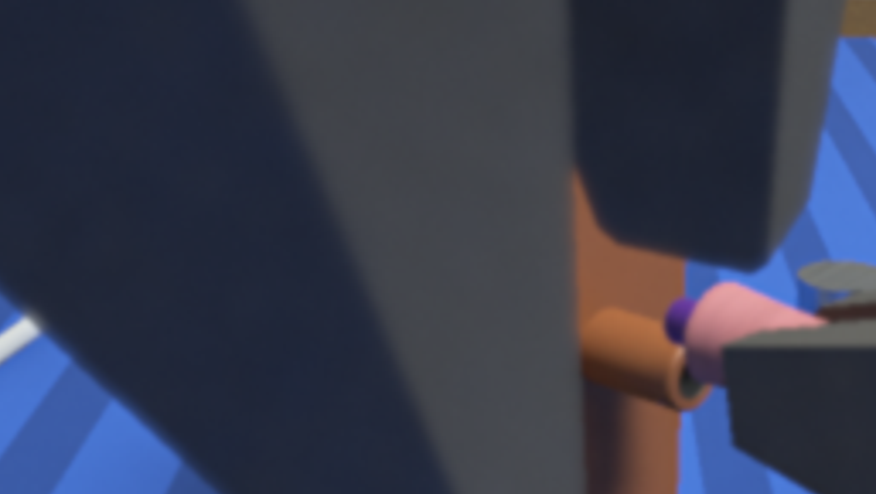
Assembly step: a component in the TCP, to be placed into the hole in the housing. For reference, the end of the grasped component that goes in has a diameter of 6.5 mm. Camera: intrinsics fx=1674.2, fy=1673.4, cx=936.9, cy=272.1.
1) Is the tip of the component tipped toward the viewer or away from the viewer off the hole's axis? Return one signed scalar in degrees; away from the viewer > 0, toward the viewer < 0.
2
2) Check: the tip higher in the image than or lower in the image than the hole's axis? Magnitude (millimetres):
7 mm higher
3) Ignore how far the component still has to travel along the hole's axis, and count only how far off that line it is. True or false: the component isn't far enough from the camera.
True
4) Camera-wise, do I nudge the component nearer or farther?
farther
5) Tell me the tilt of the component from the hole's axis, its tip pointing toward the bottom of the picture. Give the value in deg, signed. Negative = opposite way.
-1
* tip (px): [679, 320]
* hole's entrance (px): [694, 375]
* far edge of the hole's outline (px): [708, 379]
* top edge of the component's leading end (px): [687, 297]
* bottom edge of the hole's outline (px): [687, 397]
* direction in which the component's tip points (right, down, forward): [-0.83, -0.23, 0.51]
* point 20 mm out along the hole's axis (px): [808, 412]
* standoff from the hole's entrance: 5 mm
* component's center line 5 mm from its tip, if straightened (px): [708, 329]
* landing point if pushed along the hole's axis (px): [649, 310]
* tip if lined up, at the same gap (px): [723, 384]
